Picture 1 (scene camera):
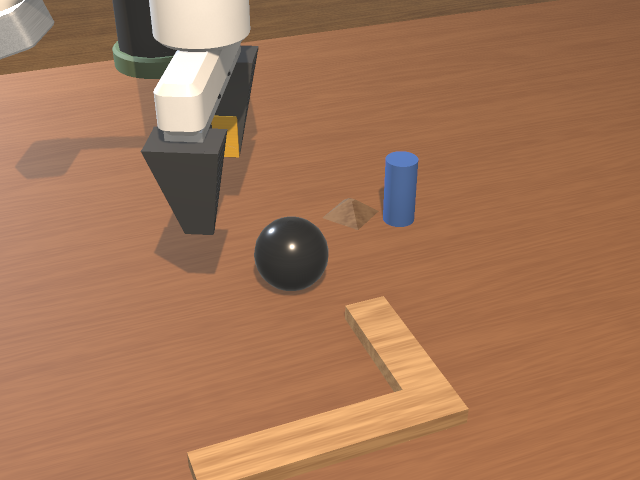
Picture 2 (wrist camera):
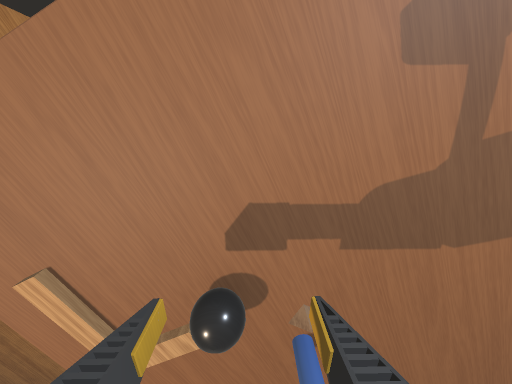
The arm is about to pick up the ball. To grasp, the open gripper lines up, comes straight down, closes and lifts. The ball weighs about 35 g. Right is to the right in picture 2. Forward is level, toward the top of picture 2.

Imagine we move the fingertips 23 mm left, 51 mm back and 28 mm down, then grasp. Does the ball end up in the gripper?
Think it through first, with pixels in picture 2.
Open fingertips: (161, 323) and (268, 321)
Their height above the table: 28 mm
Way in: clear.
The fingers overlap it by 20 mm from their tips.
Width at the pads: 46 mm
Once gripped, the pads press on it about 10° from head-on.
Weight: about 35 g
Center of mass: (218, 318), 1 mm horizontally from the middle of where it's gripped
The pads can hold that.
Answer: Yes
